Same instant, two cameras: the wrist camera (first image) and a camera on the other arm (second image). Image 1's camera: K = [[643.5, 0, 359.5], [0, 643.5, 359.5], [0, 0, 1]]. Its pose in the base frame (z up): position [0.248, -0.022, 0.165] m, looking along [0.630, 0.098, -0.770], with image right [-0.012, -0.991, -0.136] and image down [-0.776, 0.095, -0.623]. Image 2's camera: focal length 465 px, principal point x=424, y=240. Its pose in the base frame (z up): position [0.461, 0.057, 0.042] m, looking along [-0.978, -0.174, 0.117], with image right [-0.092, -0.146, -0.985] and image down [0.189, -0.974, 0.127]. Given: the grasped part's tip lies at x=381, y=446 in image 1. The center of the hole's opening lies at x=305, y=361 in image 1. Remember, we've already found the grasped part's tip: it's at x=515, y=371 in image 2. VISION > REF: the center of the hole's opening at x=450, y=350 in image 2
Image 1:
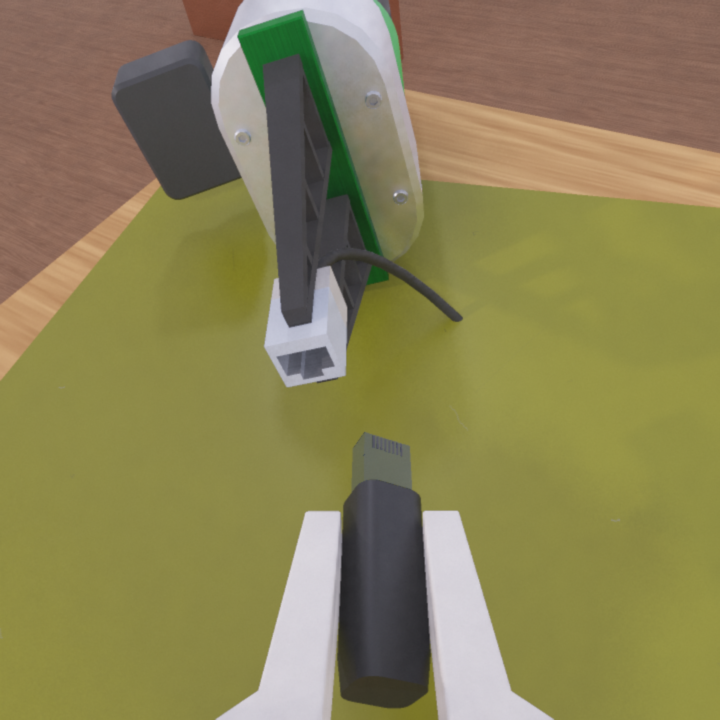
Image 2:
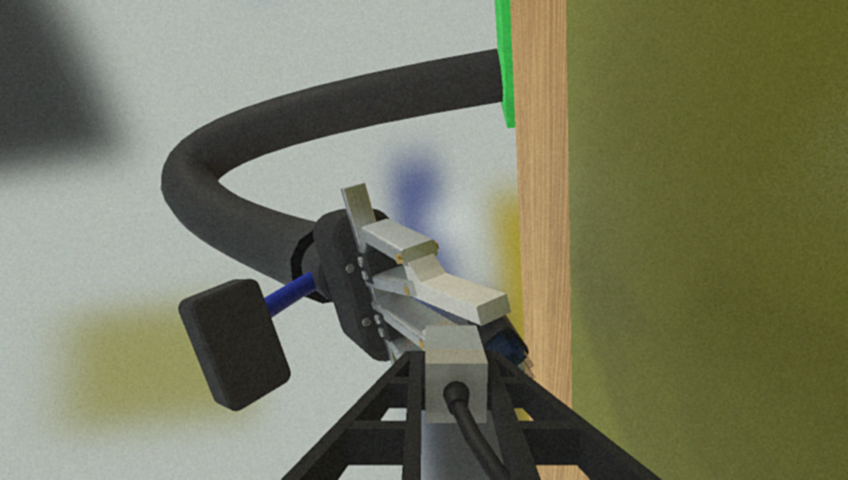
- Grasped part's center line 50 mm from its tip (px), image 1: x=383, y=667
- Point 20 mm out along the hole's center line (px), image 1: x=300, y=431
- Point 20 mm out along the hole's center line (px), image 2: x=446, y=324
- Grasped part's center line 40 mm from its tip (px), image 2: x=490, y=325
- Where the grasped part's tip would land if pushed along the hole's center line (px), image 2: x=523, y=389
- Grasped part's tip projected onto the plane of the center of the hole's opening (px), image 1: x=380, y=408
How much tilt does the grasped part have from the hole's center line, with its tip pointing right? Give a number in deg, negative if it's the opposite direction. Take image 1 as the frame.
1
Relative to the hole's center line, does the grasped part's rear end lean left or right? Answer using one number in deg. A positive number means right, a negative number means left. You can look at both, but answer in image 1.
-1
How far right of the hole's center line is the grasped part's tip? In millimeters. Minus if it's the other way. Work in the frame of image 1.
18
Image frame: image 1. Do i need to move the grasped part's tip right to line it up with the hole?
No
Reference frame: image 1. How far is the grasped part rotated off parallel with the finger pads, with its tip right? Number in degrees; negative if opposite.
0
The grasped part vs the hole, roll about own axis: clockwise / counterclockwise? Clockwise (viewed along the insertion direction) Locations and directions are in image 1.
Clockwise
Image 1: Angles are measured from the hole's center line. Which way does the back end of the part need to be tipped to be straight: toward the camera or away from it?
The back end needs to be tipped away from the camera.
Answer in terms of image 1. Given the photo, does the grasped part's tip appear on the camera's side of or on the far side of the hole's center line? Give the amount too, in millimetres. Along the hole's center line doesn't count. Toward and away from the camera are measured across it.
Far side, 16 mm
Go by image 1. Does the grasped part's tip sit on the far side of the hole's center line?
Yes
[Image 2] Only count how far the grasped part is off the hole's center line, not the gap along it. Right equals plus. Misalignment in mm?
16 mm
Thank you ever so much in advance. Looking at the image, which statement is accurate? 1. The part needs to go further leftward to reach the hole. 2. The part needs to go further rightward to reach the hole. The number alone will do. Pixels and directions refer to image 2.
1
